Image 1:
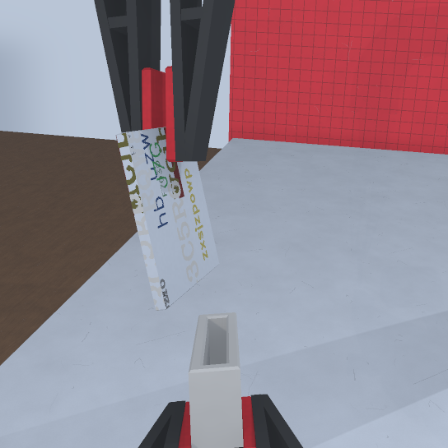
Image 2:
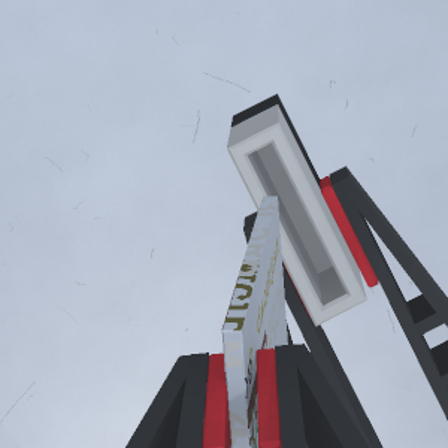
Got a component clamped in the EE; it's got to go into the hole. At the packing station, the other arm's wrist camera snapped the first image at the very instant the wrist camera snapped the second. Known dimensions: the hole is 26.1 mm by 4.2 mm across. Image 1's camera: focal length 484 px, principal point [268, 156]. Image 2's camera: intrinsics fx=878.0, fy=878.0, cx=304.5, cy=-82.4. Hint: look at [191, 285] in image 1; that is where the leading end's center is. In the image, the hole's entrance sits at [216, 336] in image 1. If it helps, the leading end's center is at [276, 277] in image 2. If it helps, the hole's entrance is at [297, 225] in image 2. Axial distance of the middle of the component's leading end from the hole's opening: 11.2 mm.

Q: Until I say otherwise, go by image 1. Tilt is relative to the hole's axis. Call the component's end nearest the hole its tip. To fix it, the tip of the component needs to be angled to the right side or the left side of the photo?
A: It needs to be angled to the left side.
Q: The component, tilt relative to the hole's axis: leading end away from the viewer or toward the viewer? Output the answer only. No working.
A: Away
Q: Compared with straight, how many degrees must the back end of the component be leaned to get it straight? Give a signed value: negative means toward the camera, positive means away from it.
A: +3°
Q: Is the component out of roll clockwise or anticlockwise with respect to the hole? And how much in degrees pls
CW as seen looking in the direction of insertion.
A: Clockwise, 23°
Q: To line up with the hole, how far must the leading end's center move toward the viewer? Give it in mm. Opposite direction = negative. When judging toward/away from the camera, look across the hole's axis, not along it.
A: -1
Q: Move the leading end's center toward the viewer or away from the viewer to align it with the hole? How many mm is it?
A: Away, 1 mm
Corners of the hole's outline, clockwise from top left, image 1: [208, 316], [226, 315], [226, 362], [202, 364]
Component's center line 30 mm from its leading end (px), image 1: [158, 138]
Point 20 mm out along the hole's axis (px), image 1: [212, 238]
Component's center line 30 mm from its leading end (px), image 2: [242, 424]
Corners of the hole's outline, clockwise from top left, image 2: [247, 156], [271, 143], [347, 294], [322, 307]
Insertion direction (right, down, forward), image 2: [-0.04, 0.00, 1.00]
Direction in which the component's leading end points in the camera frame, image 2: [0.09, -0.12, 0.99]
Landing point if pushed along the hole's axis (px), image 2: [275, 247]
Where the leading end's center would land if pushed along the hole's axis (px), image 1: [193, 341]
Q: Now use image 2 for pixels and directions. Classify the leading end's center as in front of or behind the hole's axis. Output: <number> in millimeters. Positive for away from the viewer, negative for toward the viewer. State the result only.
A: 3
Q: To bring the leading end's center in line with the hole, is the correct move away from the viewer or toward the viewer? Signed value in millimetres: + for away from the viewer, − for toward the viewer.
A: -3
